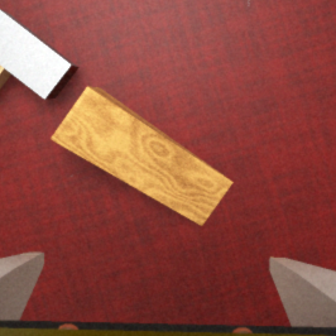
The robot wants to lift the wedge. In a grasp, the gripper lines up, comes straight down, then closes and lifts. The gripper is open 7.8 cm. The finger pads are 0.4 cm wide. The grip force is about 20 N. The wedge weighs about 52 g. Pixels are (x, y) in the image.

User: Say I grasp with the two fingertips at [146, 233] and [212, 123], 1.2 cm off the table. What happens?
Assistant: It's held firmly, and lifts cleanly.
